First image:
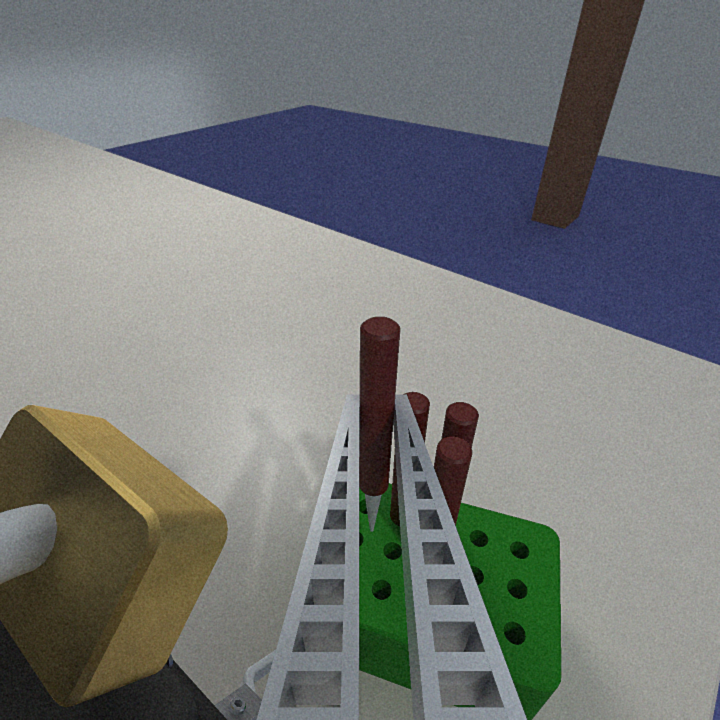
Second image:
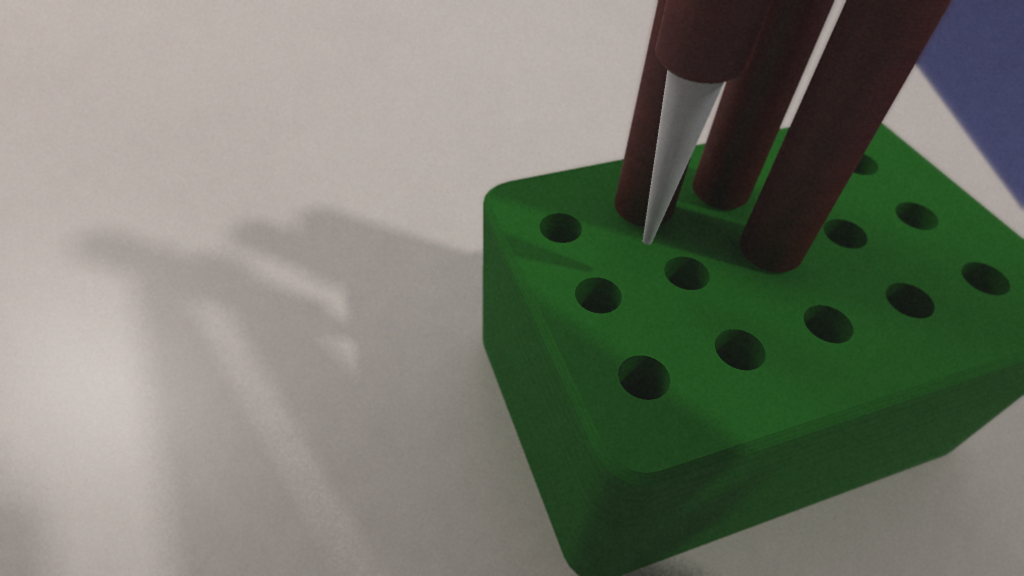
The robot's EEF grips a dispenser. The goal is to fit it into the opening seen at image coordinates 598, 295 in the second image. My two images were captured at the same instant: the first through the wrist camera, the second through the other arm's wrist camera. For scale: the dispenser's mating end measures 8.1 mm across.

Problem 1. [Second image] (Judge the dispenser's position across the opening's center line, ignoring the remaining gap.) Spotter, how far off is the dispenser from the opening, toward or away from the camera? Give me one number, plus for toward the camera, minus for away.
-5 mm
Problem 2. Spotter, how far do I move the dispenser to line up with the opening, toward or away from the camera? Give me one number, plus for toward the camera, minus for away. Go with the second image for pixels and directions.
+5 mm
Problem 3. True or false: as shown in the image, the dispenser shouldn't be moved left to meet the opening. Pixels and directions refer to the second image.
False
